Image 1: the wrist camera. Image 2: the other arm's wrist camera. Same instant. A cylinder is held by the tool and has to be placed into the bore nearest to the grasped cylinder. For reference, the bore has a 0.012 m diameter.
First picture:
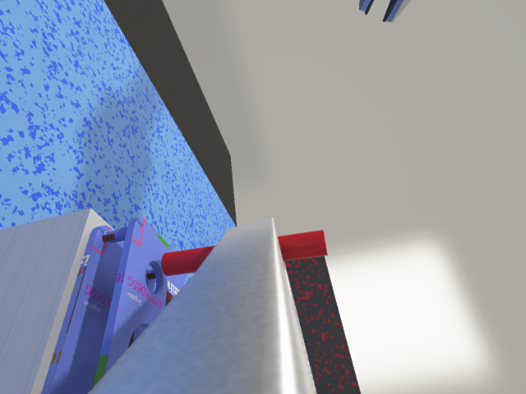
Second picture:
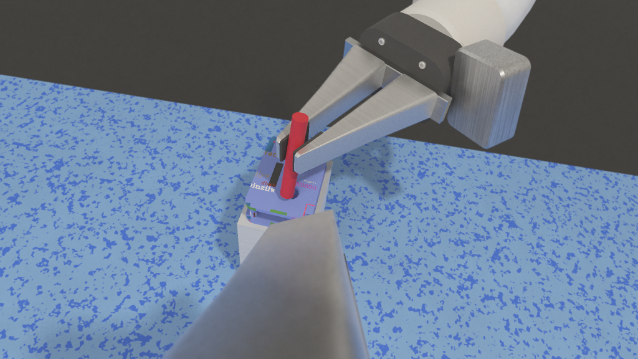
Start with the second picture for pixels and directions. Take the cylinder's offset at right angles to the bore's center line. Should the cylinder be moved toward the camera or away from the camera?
away from the camera

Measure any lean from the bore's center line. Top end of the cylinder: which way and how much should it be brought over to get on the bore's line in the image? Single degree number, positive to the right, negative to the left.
-4°

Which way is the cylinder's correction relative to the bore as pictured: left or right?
Right

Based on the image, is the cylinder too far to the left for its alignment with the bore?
Yes

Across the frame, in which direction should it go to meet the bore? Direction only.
right

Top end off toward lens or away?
away
